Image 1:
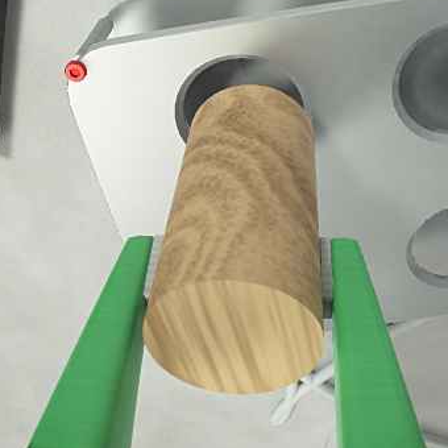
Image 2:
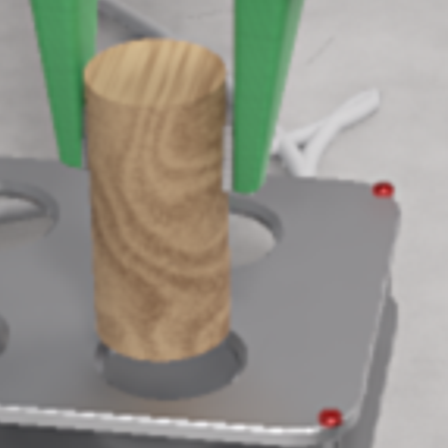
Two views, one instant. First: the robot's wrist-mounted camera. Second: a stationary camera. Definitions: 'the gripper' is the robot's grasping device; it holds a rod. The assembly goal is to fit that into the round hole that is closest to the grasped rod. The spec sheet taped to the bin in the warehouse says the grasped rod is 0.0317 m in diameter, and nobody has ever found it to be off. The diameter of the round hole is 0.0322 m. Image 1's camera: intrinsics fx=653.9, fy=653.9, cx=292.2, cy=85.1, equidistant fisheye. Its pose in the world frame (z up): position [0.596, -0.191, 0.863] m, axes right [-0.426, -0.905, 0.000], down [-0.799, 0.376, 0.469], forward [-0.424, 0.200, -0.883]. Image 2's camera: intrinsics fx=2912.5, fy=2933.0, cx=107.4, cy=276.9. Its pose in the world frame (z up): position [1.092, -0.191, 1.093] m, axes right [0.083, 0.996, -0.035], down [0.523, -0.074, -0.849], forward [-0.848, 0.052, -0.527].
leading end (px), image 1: (251, 139)
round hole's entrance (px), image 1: (242, 117)
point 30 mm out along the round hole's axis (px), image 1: (234, 185)
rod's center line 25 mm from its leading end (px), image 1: (245, 200)
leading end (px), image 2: (162, 323)
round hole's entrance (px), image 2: (171, 356)
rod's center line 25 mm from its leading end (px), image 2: (160, 231)
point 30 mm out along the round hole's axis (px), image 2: (167, 246)
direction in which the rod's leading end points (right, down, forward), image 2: [0.04, 0.85, 0.53]
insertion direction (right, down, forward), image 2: [0.04, 0.85, 0.53]
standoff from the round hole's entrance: 7 mm
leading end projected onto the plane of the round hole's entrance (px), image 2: (163, 349)
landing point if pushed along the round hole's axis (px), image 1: (253, 125)
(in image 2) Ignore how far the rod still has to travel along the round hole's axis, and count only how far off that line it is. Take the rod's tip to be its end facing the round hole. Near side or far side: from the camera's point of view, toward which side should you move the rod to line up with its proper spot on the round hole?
Near side
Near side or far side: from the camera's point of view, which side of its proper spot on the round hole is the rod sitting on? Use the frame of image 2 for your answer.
Far side
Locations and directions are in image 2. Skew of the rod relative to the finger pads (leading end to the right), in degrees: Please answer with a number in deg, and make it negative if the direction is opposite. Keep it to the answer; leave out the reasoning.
0.0
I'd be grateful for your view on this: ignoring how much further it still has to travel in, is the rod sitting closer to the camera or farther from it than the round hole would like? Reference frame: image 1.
farther
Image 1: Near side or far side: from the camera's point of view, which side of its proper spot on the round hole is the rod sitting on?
Far side
